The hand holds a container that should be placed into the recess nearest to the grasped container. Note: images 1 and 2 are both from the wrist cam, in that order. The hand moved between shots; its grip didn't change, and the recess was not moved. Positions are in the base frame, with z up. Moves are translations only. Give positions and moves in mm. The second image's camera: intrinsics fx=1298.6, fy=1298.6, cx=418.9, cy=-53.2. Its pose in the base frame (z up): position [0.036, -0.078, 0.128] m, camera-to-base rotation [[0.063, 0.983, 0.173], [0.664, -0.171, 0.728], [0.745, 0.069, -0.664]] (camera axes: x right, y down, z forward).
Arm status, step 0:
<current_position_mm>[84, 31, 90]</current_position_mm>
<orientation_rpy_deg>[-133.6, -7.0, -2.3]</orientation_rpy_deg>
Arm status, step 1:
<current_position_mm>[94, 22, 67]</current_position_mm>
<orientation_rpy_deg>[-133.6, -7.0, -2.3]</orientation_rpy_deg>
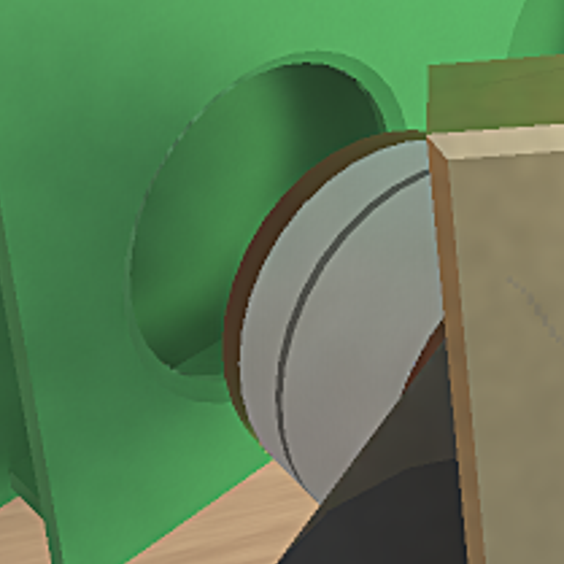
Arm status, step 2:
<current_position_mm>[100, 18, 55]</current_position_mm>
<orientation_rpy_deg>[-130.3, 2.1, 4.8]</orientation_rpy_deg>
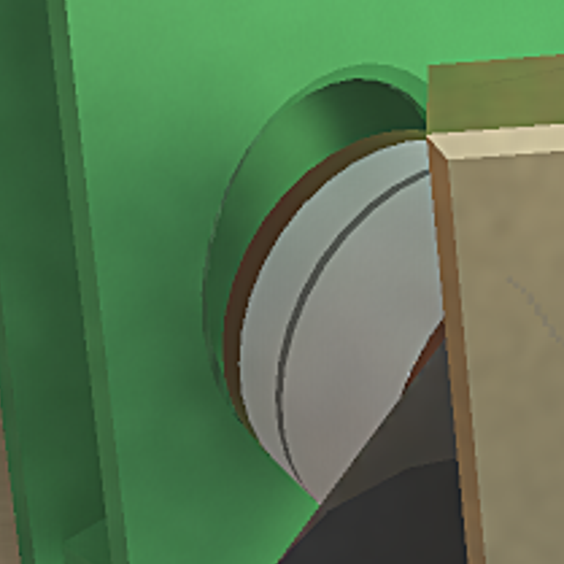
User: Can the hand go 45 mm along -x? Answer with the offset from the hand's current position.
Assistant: [-45, 0, 0]
